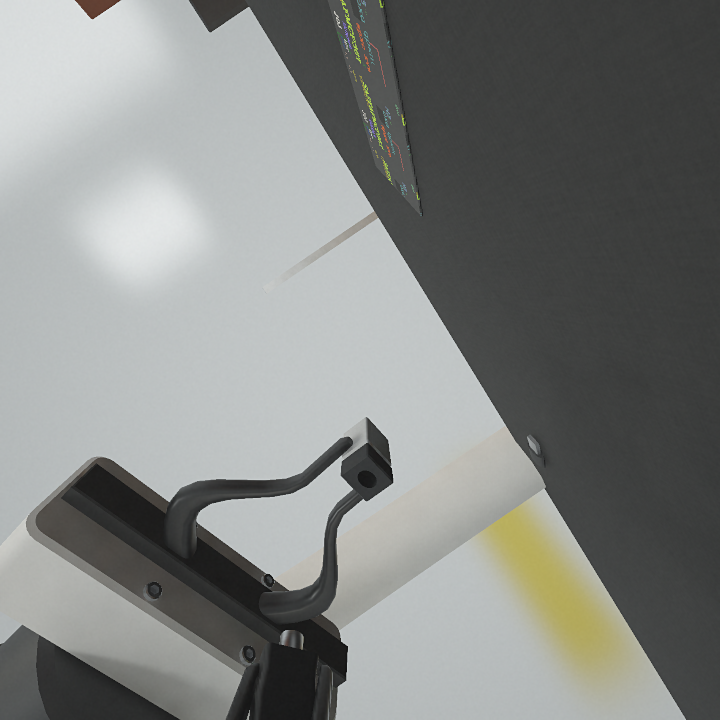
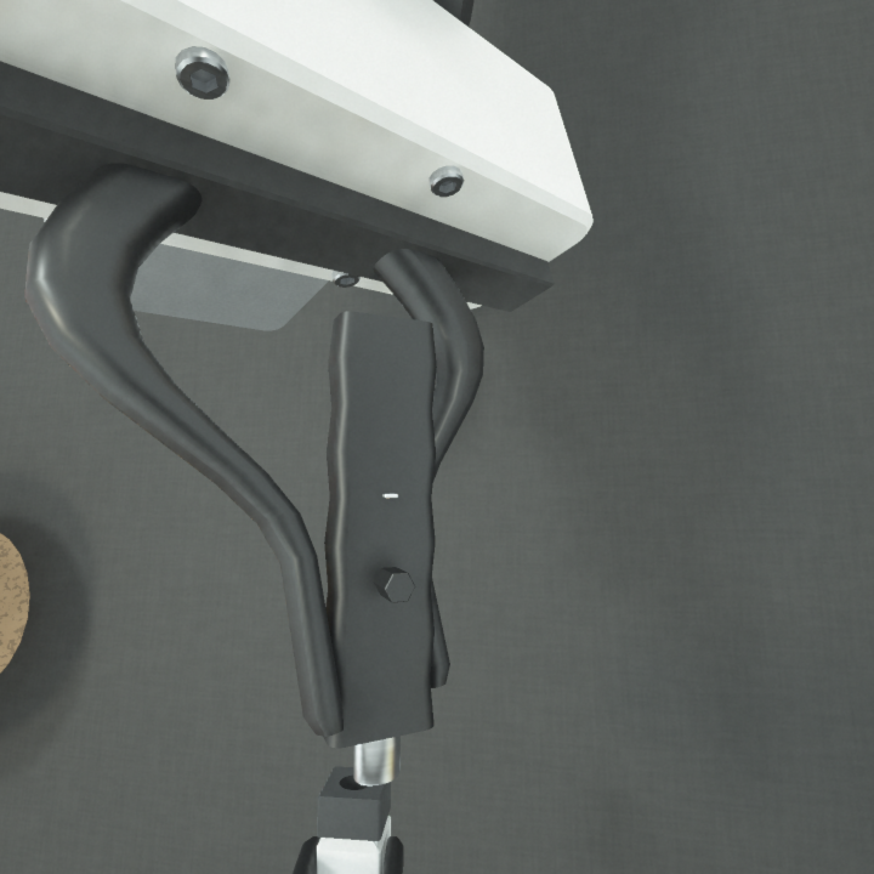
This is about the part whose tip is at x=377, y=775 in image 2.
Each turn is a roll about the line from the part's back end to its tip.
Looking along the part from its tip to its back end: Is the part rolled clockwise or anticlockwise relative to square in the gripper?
anticlockwise

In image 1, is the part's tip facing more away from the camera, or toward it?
away

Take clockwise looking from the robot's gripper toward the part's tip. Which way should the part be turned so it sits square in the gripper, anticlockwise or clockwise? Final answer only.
anticlockwise

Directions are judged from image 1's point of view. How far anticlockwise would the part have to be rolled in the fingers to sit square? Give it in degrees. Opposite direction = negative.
19

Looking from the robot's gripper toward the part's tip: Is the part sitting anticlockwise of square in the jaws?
no

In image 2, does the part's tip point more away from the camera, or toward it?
away
